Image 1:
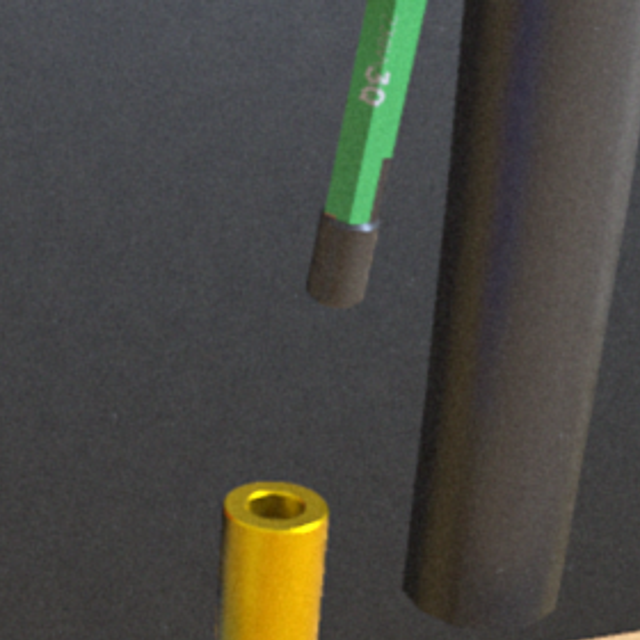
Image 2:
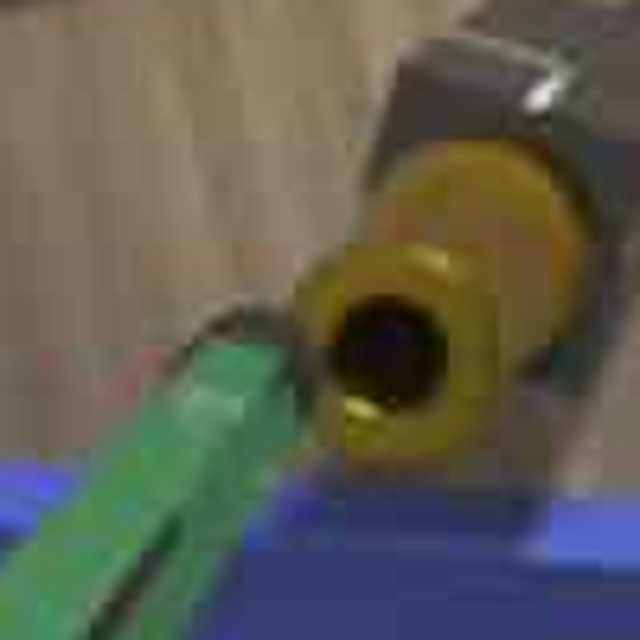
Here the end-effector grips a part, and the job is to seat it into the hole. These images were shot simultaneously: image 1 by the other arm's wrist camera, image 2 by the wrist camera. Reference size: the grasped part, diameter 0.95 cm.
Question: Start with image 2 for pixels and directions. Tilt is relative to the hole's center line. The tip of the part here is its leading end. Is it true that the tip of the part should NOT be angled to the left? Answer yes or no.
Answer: yes
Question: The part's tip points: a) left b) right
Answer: a
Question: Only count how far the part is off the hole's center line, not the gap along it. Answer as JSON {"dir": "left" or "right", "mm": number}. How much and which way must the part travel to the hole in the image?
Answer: {"dir": "right", "mm": 2}
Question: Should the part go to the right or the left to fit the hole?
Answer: It should go to the right.
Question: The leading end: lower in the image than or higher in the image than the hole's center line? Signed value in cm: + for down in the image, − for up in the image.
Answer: -0.7
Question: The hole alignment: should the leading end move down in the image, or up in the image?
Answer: Down
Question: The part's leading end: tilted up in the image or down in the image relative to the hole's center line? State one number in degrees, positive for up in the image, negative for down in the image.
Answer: -4.7
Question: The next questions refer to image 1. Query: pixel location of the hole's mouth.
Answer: (275, 505)
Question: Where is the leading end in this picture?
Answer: (333, 296)
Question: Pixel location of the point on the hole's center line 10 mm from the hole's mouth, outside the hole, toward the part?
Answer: (279, 453)
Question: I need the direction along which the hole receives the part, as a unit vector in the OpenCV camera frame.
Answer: [-0.01, 0.85, 0.53]
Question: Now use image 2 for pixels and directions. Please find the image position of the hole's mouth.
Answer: (388, 355)
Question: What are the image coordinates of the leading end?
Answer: (257, 371)
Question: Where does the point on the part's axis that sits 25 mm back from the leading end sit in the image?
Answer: (211, 433)
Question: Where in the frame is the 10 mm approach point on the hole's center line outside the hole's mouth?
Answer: (364, 383)
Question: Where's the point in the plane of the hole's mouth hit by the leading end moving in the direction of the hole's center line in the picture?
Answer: (361, 267)
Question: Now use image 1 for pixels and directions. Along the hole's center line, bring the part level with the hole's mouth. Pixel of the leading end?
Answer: (314, 498)
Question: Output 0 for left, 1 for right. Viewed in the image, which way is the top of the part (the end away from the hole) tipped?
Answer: 1
